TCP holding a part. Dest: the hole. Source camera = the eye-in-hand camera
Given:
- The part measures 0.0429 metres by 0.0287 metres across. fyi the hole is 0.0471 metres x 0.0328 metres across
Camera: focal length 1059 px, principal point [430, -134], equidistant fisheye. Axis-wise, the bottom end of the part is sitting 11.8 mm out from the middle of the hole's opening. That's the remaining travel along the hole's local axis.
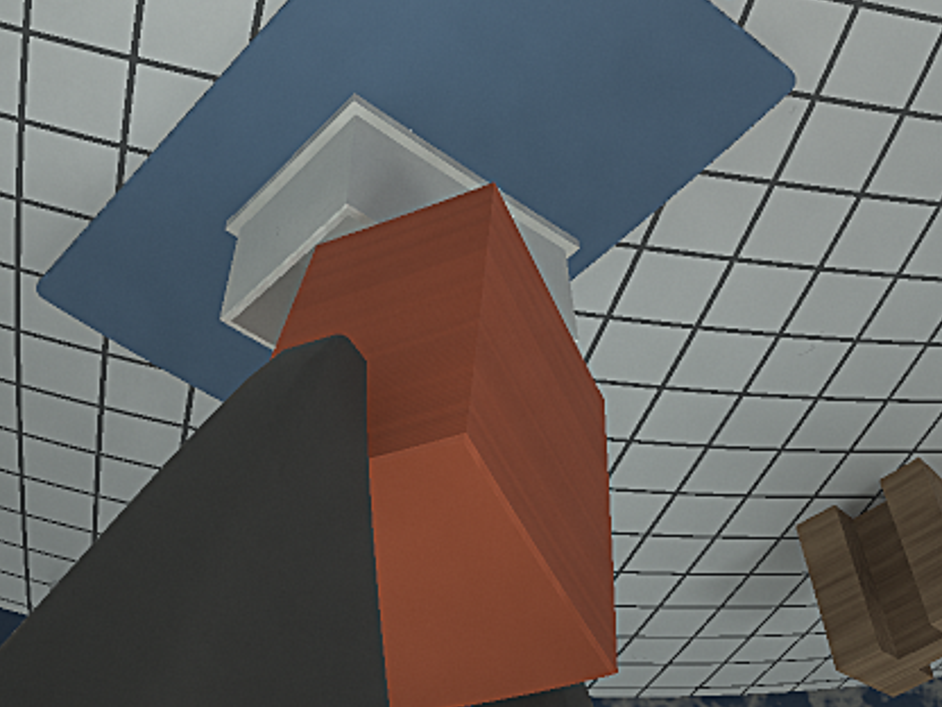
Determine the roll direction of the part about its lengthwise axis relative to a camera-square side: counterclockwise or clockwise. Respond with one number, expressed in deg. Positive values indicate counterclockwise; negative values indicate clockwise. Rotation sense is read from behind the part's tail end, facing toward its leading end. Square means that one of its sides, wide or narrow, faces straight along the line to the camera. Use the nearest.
30.4

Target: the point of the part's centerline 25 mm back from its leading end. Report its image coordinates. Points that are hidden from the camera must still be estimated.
[450, 429]

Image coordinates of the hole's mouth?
[399, 336]

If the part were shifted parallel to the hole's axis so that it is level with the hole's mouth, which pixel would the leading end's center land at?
[462, 273]

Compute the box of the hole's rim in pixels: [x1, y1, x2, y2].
[230, 214, 567, 433]

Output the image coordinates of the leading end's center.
[464, 325]

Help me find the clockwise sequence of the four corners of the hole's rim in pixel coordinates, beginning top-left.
[230, 321], [348, 214], [567, 344], [442, 433]

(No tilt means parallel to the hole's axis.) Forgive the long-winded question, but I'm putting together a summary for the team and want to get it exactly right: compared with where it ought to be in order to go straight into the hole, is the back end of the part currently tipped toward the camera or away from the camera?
Toward

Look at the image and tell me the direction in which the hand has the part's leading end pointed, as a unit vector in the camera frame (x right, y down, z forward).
[0.10, -0.17, 0.98]

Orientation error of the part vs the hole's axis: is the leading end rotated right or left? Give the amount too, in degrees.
5.9 deg right

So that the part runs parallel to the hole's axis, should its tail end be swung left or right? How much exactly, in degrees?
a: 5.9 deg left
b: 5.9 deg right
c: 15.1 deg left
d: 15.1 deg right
b

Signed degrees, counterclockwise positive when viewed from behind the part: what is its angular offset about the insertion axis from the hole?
-24.3

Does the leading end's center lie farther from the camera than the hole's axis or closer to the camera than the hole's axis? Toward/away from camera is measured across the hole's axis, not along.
closer

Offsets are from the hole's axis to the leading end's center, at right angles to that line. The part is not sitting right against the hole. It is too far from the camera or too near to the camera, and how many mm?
Too near to the camera, by 15.2 mm.
